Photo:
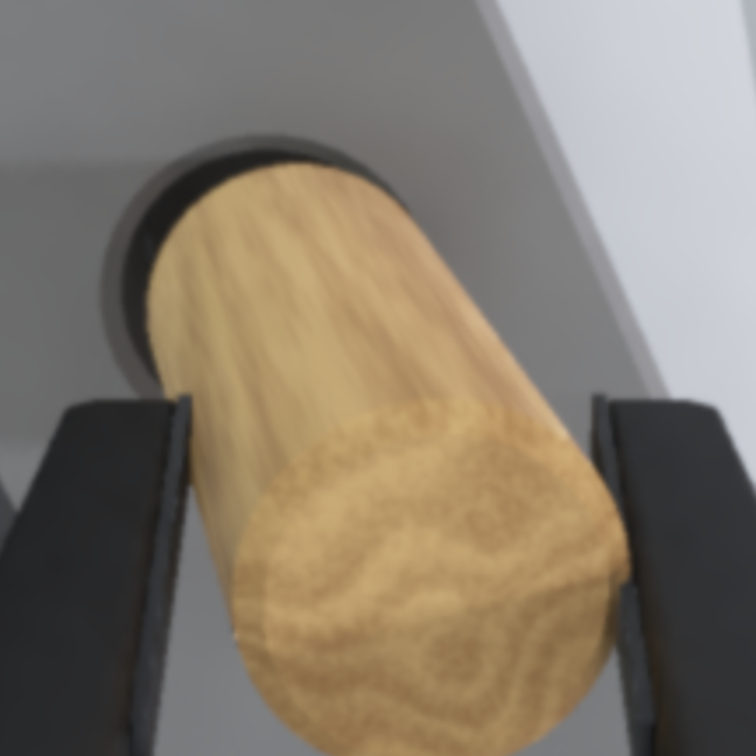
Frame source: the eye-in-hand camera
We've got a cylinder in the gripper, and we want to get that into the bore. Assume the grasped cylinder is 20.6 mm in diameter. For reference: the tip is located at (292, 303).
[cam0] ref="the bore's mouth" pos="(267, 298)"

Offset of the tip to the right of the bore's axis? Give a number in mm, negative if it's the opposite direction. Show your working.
Tip at (292, 303), bore at (267, 298)
Gap along the axis ≈ 1.6 mm
Pushed straight in, it lands at (292, 297)
Its miss has a component of 25.1 px to the right
Scale that way ≈ 14.06 px/mm
Offset = 25.1 / 14.06 = 1.8 mm
So: 1.8

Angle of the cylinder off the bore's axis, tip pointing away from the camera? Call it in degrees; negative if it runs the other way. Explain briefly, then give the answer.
Tip at (292, 303)
50 mm back along its center line: (410, 544)
If it were straight, that would be at (259, 557)
The difference has a component of 29.3 px nearer to the camera
At about 17.56 px/mm, that's 29.3 / 17.56 = 1.7 mm
Its tail end leans asin(1.7 / 50) = 2° that way, so its tip points further from the camera
So: 2

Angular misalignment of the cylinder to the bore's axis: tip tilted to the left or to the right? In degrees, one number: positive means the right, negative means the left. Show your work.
Tip at (292, 303)
50 mm back along its center line: (410, 544)
If it were straight, that would be at (259, 557)
The difference has a component of 147.1 px to the right
At about 18.73 px/mm, that's 147.1 / 18.73 = 7.9 mm
Its tail end leans asin(7.9 / 50) = 9° that way, so its tip points to the left
So: -9

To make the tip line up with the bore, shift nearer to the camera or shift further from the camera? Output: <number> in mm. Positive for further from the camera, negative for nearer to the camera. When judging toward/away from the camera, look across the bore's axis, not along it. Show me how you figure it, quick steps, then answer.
Tip at (292, 303), bore at (267, 298)
Gap along the axis ≈ 1.6 mm
Pushed straight in, it lands at (292, 297)
Its miss has a component of 4.5 px nearer to the camera
Scale that way ≈ 13.52 px/mm
Offset = 4.5 / 13.52 = 0.3 mm
So: 0.3
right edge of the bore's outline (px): (414, 319)
